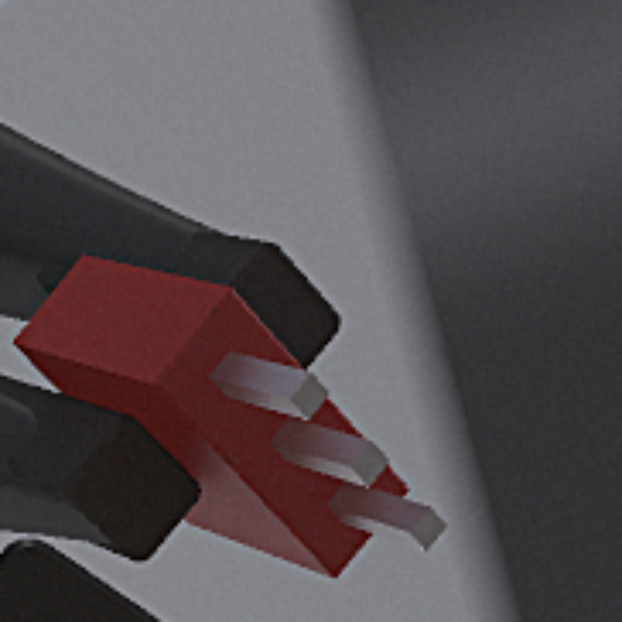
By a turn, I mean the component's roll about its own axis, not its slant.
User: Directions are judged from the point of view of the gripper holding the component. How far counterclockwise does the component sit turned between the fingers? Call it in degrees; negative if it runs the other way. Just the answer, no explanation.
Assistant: 0
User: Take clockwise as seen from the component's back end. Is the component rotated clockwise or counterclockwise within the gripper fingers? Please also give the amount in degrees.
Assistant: 0°
